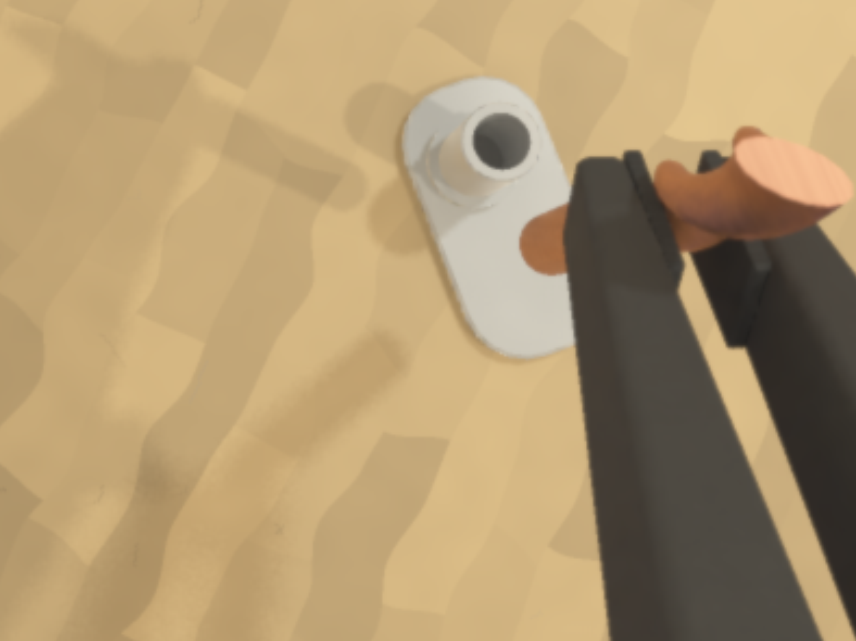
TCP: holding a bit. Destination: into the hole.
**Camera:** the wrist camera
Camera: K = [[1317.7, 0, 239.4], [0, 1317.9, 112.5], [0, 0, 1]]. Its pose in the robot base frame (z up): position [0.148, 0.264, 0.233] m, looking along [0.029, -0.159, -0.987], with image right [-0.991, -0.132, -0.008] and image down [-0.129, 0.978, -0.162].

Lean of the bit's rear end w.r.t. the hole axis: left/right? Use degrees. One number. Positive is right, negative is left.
-2
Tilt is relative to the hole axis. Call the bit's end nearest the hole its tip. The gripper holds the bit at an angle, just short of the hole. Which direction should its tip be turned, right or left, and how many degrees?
Left, 2 degrees
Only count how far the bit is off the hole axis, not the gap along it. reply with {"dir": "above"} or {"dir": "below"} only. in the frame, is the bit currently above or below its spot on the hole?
{"dir": "below"}
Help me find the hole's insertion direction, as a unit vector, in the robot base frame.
[0.00, 0.00, -1.00]
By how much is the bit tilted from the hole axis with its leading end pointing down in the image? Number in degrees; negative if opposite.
0
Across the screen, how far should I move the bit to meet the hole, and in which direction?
3 mm to the left
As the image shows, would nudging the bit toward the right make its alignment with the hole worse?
Yes
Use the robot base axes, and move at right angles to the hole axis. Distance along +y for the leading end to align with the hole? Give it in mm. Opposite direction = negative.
-18
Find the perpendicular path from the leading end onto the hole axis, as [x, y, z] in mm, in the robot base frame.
[5.7, -18.5, 0.0]
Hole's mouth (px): (501, 141)
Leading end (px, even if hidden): (549, 244)
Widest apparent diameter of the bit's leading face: 51 px
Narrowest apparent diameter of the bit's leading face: 49 px
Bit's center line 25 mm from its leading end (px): (583, 234)
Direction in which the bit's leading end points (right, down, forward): [0.04, 0.15, 0.99]
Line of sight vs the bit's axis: 11°
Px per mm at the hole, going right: 5.8
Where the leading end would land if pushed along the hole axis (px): (523, 251)
